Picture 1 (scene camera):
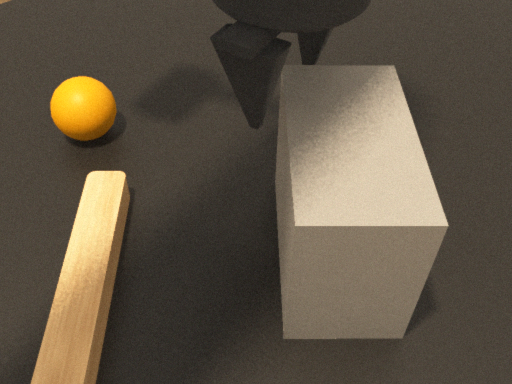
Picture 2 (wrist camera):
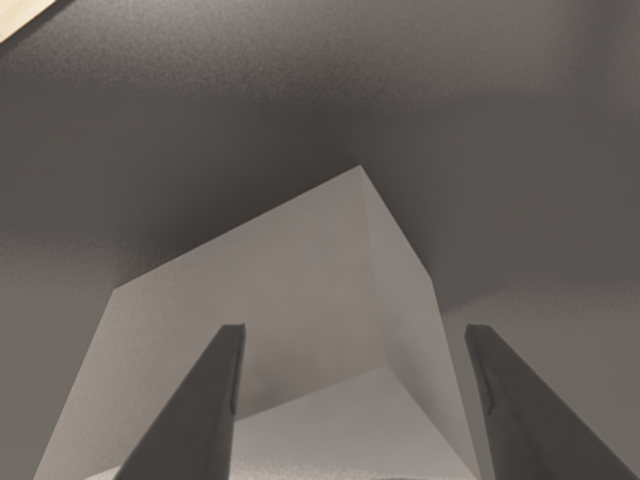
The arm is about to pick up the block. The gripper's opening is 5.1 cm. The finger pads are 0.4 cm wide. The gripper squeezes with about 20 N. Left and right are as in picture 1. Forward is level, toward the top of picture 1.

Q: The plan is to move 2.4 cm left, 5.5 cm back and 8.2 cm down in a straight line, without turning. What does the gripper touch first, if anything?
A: The block
